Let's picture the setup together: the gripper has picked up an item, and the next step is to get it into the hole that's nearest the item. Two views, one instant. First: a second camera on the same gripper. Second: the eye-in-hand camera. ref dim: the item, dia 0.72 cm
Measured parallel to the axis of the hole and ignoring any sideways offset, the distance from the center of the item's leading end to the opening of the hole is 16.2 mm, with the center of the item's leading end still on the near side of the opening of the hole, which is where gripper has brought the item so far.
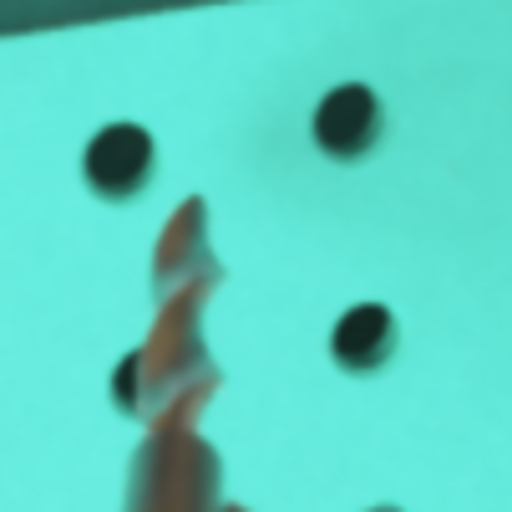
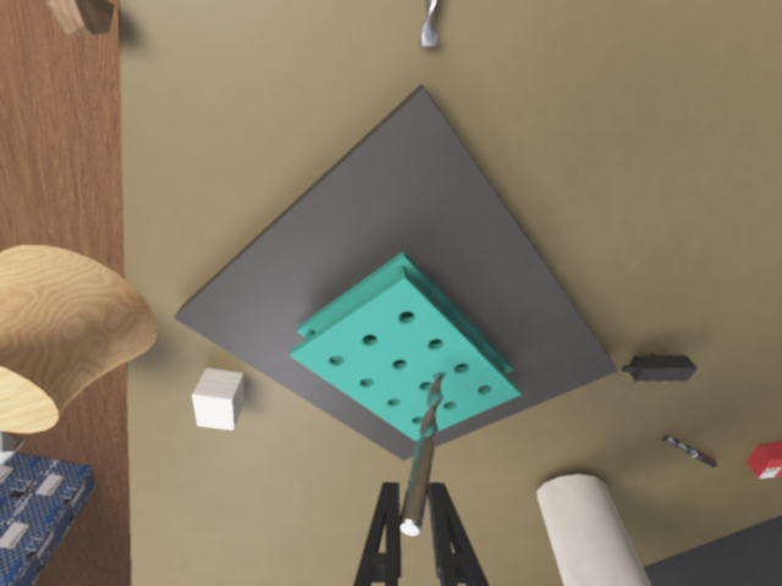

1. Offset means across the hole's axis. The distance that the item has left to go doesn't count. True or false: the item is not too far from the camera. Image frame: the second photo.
False
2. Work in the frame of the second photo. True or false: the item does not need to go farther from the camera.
True
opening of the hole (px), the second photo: [436, 345]
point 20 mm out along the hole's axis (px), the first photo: [170, 224]
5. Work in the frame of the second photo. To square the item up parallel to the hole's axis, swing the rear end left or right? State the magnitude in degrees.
12.0° right
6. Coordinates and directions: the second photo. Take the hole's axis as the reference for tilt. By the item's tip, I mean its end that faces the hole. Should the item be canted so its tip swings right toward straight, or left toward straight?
Left
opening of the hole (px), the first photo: [124, 161]
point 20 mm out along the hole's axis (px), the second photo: [440, 376]
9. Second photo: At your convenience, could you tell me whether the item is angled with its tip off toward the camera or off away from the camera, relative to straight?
Away
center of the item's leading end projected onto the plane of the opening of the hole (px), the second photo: [436, 350]
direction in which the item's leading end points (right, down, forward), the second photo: [0.24, -0.45, 0.86]
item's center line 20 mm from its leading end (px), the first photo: [185, 332]
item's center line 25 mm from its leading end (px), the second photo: [432, 413]
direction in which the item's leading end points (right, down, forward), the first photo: [0.03, -0.41, 0.91]
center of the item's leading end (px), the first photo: [192, 228]
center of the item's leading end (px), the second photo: [439, 374]
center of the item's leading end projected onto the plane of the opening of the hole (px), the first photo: [153, 177]
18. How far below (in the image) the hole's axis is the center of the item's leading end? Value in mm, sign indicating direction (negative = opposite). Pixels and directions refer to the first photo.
1.9
